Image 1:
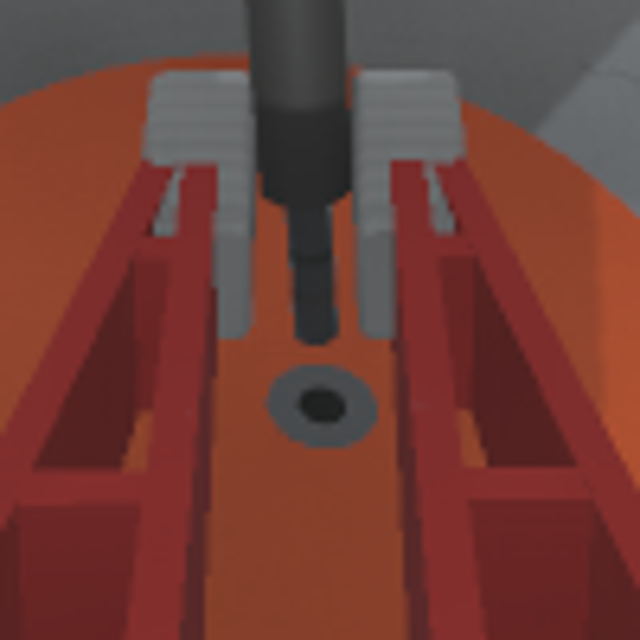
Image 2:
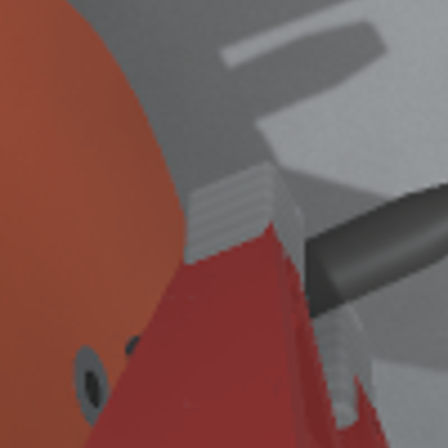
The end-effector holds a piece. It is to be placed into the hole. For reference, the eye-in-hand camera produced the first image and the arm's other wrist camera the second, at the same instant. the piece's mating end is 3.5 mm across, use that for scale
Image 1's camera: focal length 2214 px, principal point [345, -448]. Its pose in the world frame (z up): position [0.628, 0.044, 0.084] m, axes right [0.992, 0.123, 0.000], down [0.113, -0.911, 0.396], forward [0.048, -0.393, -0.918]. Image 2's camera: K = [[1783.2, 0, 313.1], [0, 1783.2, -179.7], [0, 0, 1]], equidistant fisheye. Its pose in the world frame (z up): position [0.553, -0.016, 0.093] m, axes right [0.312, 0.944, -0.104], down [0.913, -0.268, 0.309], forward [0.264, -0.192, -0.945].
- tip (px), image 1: [317, 336]
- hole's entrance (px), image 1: [322, 405]
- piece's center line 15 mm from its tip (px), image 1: [305, 170]
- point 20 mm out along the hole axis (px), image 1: [354, 199]
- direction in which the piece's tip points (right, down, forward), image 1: [0.05, 0.95, 0.31]
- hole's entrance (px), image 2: [92, 388]
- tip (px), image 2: [132, 356]
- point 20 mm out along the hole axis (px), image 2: [284, 351]
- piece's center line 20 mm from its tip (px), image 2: [311, 278]
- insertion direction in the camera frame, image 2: [-0.94, 0.27, 0.19]
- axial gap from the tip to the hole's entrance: 4 mm
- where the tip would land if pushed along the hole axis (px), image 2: [95, 363]
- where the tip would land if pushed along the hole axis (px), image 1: [311, 375]

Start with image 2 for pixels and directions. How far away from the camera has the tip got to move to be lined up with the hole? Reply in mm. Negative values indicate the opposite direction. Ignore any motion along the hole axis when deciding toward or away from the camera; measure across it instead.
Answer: -2

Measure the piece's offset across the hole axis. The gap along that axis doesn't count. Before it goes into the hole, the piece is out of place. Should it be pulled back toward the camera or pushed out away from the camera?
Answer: Pulled back

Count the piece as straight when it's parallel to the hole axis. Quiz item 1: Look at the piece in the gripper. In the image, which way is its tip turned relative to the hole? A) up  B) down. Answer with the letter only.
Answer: B

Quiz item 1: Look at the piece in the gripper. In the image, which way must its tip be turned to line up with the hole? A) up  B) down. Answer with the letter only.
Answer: A

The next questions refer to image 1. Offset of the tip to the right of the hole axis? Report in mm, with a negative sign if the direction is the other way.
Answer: -1

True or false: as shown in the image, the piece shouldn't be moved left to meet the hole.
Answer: True
